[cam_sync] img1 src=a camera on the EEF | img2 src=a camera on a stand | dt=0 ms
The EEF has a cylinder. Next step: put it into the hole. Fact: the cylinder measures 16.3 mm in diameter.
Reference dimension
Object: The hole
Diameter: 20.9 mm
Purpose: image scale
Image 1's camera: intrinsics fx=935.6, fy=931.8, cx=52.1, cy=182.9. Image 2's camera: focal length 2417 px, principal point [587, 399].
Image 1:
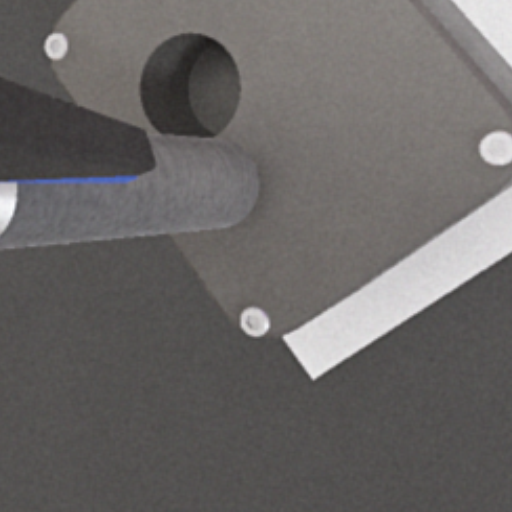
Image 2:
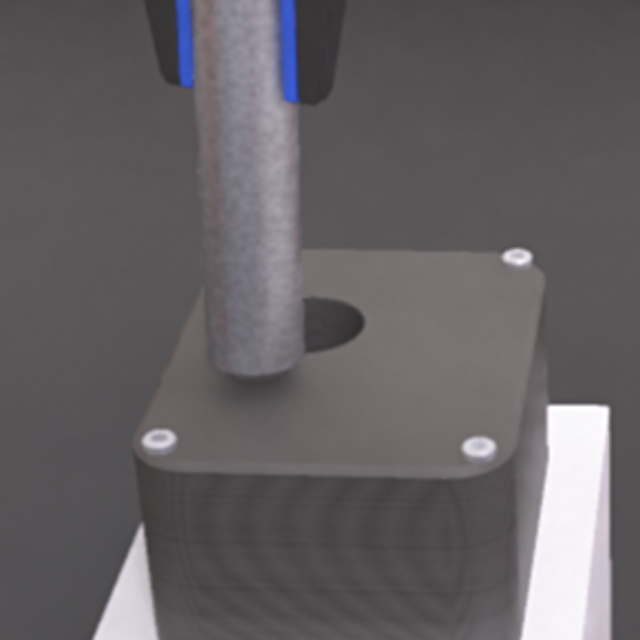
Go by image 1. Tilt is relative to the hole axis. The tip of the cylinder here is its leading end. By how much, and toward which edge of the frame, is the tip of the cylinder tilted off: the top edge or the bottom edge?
5° toward the bottom edge
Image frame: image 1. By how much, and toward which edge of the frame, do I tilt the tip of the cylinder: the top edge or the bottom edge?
5° toward the top edge
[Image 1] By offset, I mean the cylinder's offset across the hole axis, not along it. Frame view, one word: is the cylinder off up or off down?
down
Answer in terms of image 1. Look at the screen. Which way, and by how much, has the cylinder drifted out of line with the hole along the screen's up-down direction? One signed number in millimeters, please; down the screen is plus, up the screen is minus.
+18 mm
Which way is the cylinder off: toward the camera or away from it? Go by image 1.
Toward the camera, 6 mm.
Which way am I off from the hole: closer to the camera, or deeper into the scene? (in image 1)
Closer to the camera.
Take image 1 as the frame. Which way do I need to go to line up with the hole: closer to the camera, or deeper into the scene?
Deeper into the scene.
